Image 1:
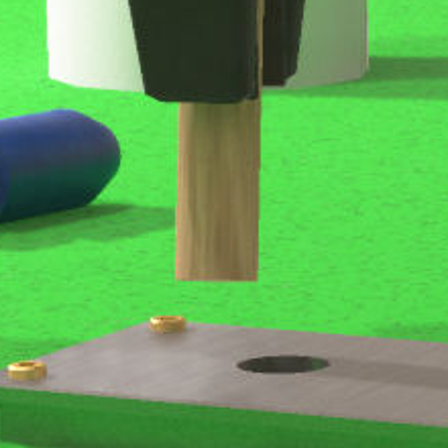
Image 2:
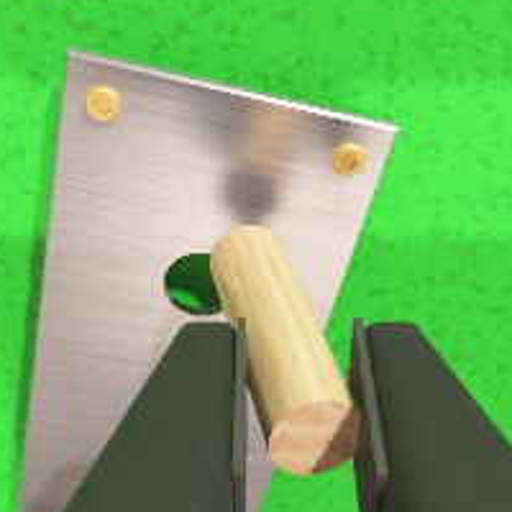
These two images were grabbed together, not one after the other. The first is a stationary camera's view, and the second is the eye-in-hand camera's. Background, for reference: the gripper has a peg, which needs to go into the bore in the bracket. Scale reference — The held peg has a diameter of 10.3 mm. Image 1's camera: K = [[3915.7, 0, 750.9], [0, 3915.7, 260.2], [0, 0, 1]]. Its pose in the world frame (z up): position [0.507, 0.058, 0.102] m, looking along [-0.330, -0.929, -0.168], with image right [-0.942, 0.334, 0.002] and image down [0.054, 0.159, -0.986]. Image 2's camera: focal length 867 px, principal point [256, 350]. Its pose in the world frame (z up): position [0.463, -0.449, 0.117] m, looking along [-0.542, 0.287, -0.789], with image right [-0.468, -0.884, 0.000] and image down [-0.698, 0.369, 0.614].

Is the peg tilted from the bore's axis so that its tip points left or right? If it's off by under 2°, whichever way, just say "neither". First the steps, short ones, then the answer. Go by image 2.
Tip at [246, 258]
30 mm back along its center line: [300, 397]
If it were straight, that would be at [244, 405]
The difference has a component of 56.0 px right
At about 9.17 px/mm, that's 56.0 / 9.17 = 6.1 mm
Its back end leans asin(6.1 / 30) = 12° that way, so its tip points left
Answer: left
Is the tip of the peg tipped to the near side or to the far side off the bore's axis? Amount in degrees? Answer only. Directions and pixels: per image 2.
2° to the far side
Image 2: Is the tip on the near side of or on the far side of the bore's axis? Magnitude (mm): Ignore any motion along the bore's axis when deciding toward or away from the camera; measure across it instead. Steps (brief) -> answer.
Image 2: tip at [246, 258], bore at [201, 285]
Image 1: tip at [216, 280], bore at [283, 364]
Let g be the gap along the axis, d the offset away from image 2's camera, and s the offset to the right in image 2
s ≈ 6.3 mm
In image 2 it looks -4.2 mm out along the axis: 0.56 g + 0.83 d - 0.04 s = -4.2
In image 1 it looks 10.7 mm out along the axis: 0.98 g - 0.06 d + 0.18 s = 10.7
Solving: g = 9.1 mm, d = -10.9 mm
Answer: 10.9 mm to the near side
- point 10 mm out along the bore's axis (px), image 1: [281, 284]
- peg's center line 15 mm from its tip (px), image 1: [219, 160]
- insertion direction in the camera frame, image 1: [0.00, 0.99, 0.17]
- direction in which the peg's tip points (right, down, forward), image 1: [-0.02, 1.00, -0.04]
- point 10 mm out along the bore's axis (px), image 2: [197, 324]
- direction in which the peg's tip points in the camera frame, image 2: [-0.21, -0.59, 0.78]
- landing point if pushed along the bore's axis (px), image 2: [247, 225]
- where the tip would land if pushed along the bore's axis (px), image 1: [218, 351]
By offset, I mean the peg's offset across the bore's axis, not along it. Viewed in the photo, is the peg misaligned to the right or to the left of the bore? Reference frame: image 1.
Left
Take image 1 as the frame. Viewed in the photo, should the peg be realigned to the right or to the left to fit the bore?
Right
